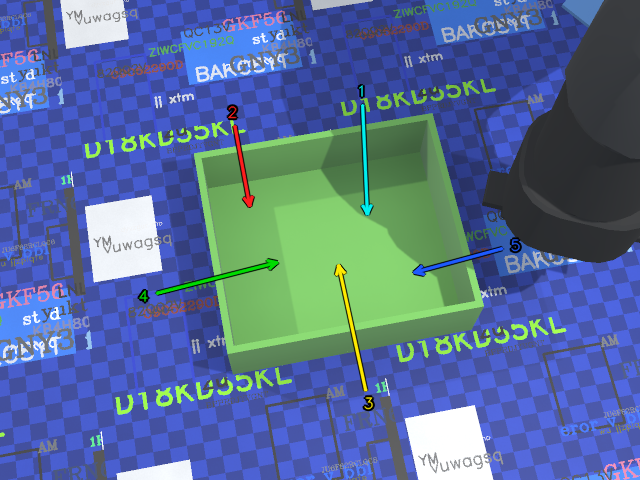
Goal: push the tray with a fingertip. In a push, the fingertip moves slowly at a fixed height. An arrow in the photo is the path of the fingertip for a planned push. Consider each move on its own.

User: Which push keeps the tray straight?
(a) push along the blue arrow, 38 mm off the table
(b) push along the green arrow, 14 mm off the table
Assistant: (b)
